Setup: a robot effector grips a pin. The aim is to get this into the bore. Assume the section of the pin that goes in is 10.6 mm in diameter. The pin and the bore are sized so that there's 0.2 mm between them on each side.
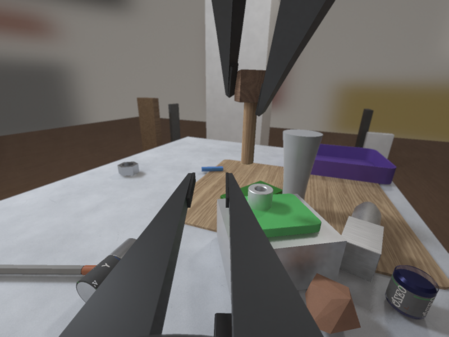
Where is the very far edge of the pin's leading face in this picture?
[247, 161]
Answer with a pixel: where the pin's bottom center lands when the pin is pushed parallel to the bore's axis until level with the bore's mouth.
[245, 191]
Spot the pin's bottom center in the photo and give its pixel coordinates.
[247, 162]
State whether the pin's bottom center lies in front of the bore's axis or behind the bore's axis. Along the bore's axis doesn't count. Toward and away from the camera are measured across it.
In front
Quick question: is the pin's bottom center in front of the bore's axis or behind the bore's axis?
In front
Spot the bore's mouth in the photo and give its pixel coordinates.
[260, 188]
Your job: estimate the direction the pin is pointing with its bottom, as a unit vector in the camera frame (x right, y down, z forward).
[-0.02, 0.94, 0.34]
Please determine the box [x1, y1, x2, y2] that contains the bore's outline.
[254, 186, 266, 191]
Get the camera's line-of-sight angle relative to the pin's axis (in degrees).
72
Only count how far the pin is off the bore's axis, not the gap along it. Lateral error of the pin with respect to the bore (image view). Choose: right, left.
Left
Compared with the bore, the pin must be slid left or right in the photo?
Right
